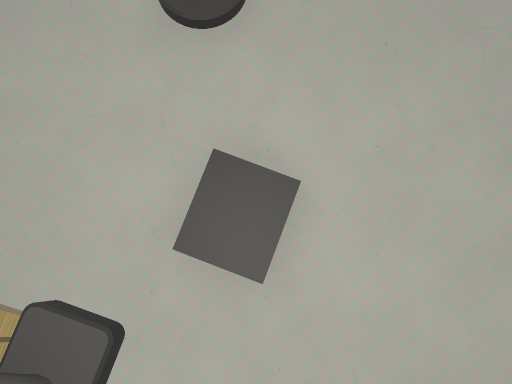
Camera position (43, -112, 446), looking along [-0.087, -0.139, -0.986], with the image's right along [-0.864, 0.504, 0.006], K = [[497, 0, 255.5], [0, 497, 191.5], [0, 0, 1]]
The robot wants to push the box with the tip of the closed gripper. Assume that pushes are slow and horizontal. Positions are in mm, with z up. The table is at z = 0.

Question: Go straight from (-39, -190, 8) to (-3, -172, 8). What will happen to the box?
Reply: It slides along with almost no turn.
